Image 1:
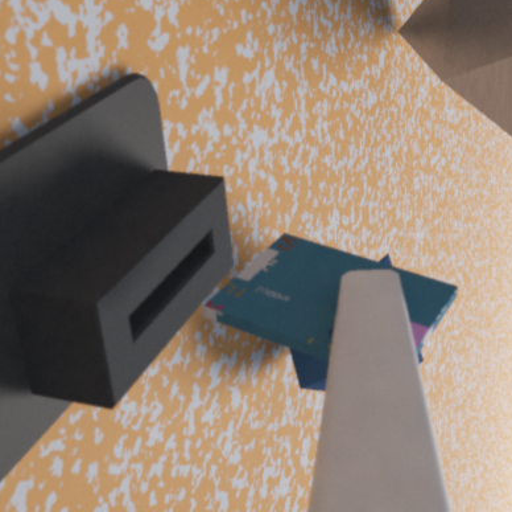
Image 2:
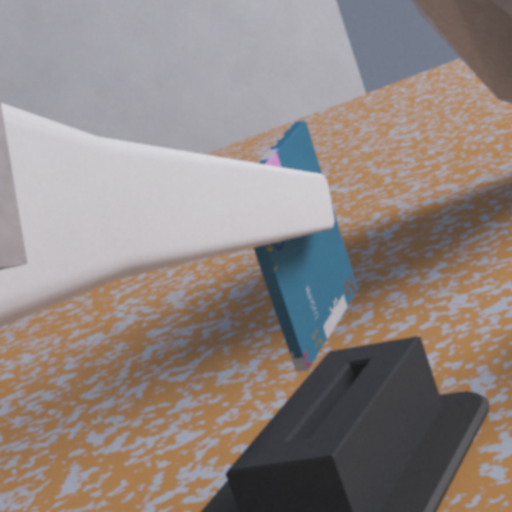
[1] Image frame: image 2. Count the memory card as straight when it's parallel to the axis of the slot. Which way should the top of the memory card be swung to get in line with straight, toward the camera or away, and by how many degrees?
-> Away from the camera, 10°
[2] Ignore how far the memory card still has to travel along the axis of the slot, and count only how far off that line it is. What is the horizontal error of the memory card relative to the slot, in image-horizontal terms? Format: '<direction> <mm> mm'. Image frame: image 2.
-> right 3.4 mm
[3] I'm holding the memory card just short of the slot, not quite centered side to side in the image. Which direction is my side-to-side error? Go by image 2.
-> Rightward.
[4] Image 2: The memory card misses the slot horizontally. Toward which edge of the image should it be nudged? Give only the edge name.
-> left
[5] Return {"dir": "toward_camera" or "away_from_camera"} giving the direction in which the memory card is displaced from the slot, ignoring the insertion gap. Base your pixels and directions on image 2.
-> {"dir": "away_from_camera"}
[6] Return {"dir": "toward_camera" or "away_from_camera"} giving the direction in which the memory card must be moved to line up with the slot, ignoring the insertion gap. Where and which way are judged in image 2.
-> {"dir": "toward_camera"}
